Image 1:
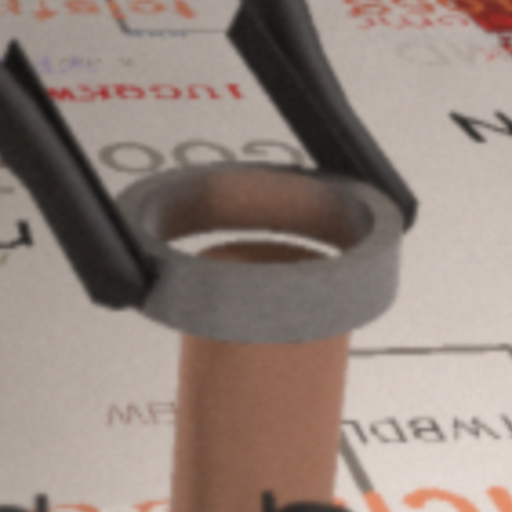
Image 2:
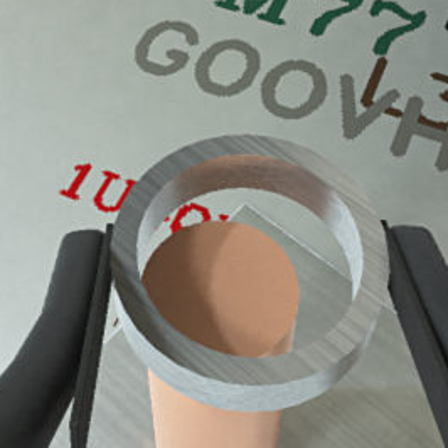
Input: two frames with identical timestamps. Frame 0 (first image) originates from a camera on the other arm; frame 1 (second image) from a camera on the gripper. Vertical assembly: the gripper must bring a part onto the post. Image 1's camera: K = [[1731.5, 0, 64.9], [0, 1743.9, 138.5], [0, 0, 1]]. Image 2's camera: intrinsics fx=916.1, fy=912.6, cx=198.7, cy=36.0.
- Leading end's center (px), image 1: (252, 278)
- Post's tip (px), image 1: (270, 275)
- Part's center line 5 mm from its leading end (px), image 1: (254, 240)
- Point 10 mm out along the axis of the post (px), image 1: (276, 199)
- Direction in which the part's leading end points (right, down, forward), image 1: [0.00, 0.94, 0.35]
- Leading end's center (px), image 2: (245, 279)
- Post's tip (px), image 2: (219, 288)
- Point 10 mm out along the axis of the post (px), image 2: (220, 249)
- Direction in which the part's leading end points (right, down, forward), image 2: [-0.02, 0.67, 0.74]
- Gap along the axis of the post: 0.8 mm
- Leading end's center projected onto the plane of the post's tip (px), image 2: (245, 281)
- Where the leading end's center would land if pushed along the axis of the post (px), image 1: (252, 284)
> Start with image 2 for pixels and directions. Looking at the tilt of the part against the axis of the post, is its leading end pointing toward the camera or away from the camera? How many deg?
Away, 1°
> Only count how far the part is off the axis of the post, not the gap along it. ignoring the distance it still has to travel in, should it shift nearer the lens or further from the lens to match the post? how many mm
nearer the lens, 1.2 mm
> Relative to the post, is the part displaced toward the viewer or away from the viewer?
Away from the viewer
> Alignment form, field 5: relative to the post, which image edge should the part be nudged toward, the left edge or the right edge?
Left edge
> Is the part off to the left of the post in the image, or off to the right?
It's off to the right.
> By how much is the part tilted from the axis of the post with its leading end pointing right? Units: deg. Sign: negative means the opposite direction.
-1
